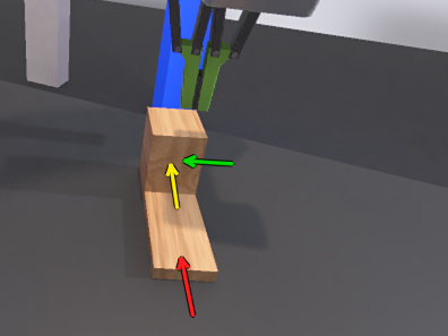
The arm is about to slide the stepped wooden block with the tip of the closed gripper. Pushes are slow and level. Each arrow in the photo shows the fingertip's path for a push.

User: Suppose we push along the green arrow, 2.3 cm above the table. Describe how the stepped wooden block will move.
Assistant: It slides, and turns counterclockwise by about 15° (seen from above).
